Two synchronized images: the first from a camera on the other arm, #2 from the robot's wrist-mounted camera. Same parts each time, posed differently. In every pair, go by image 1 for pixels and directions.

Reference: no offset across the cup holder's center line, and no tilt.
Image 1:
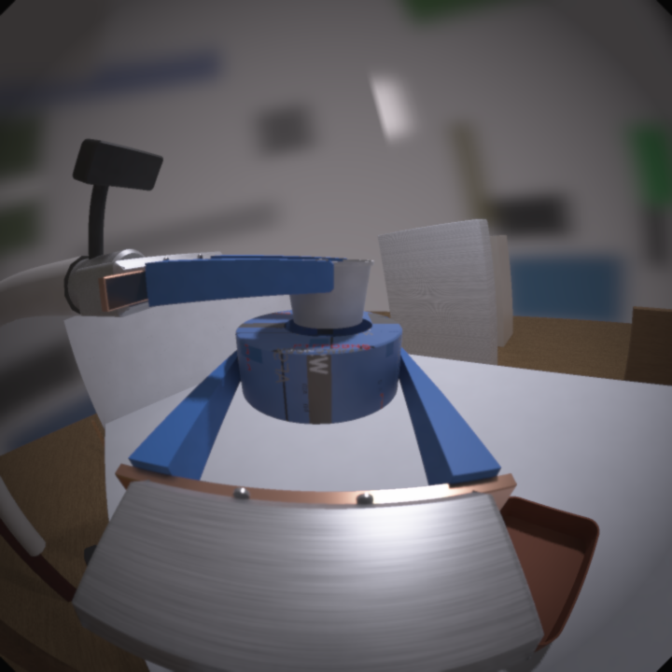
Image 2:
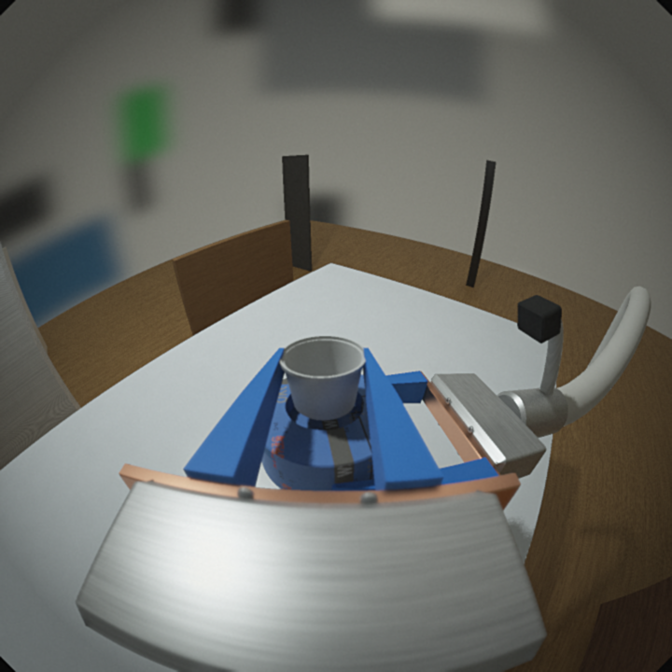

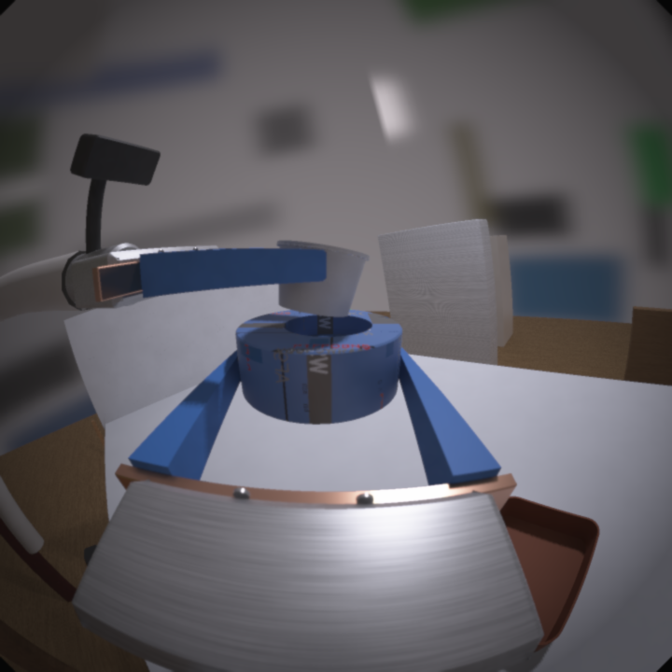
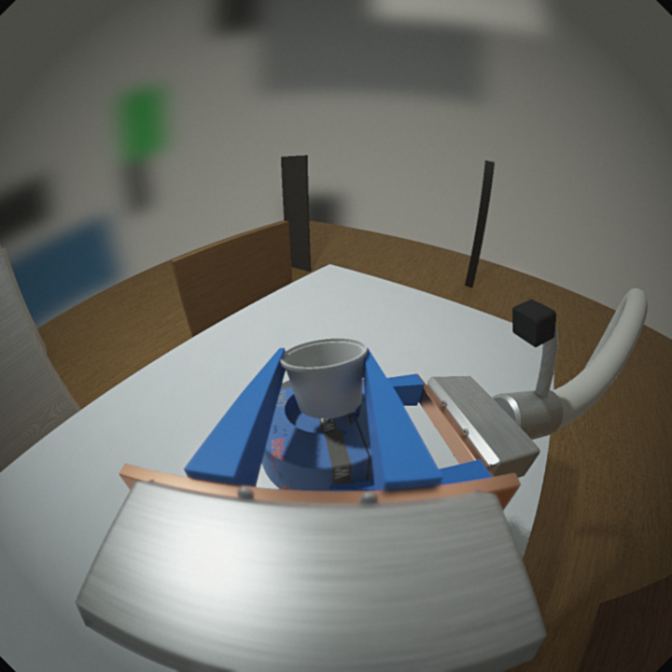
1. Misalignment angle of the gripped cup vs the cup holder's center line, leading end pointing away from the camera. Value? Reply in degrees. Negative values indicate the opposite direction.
-4

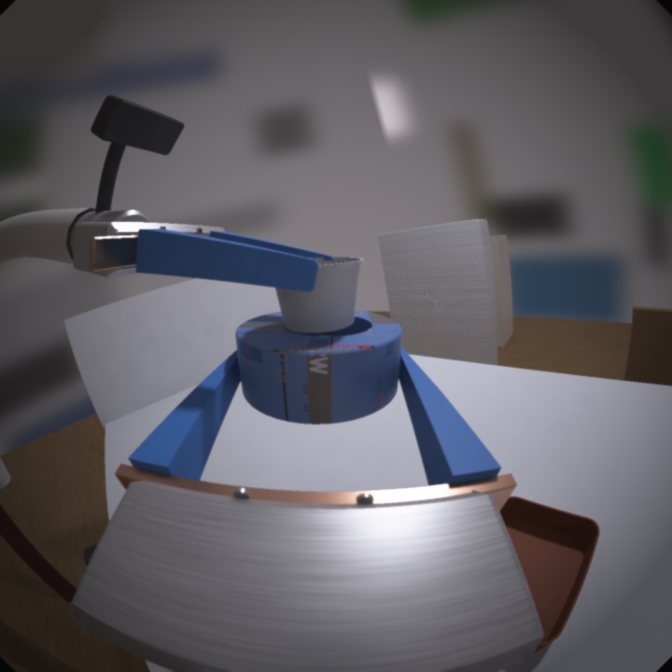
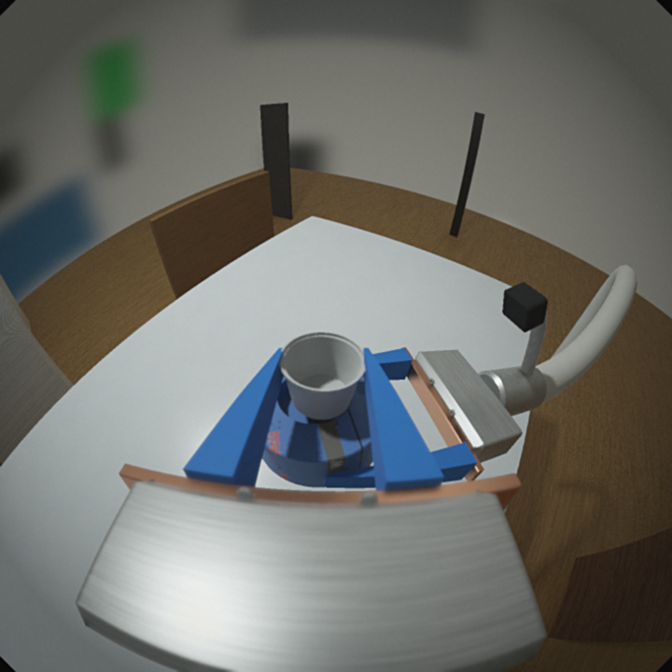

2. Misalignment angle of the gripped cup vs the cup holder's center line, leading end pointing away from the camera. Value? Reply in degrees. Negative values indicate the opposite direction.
3

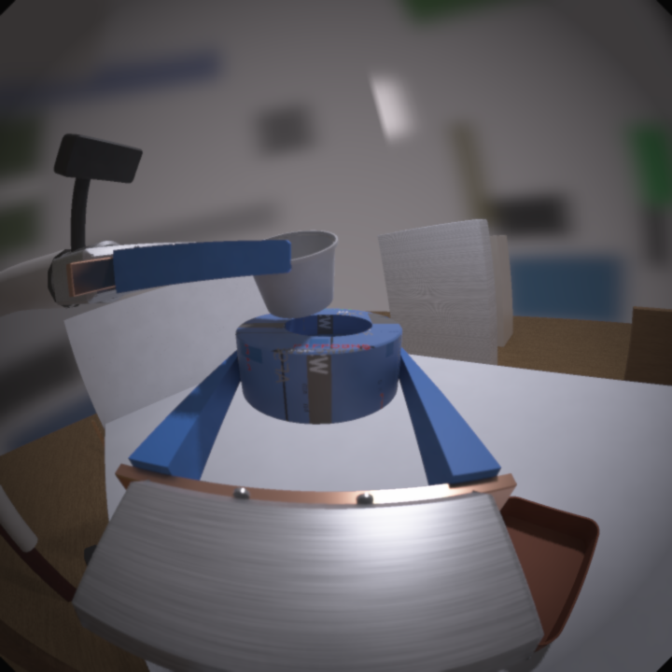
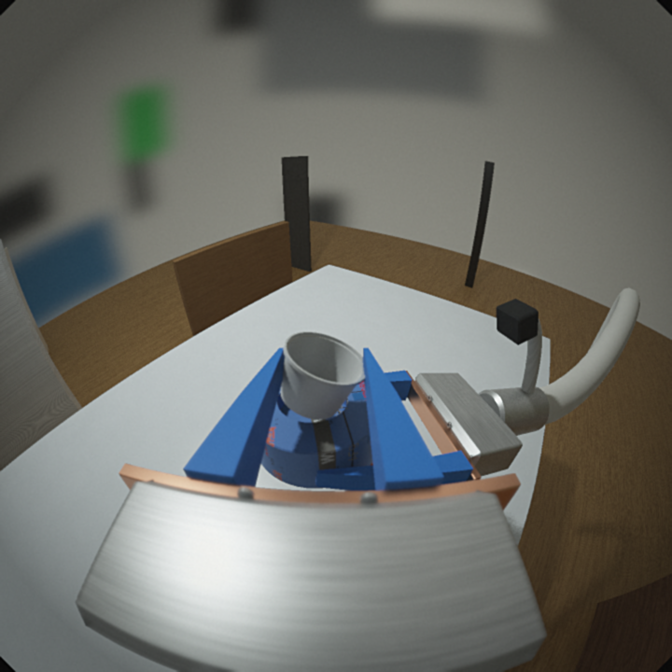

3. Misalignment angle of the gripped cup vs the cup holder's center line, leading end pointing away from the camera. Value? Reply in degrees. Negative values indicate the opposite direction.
19

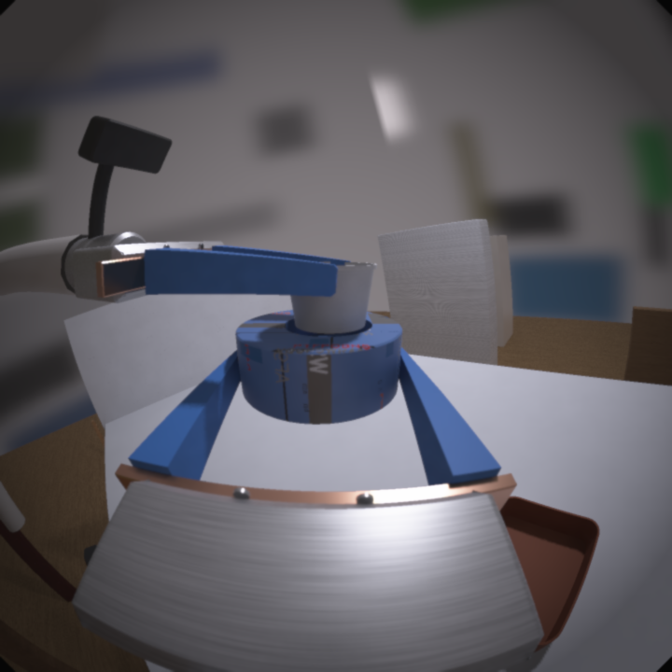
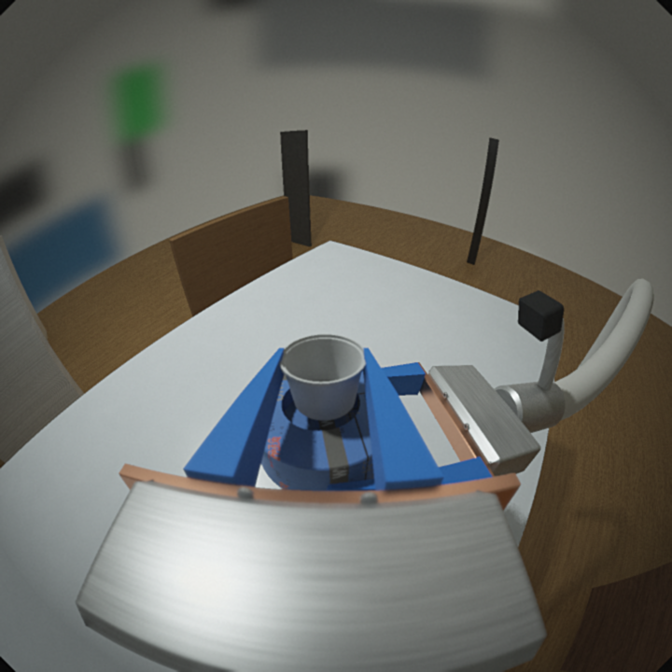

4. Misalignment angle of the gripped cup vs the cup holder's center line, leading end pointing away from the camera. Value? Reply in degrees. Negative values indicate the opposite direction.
0
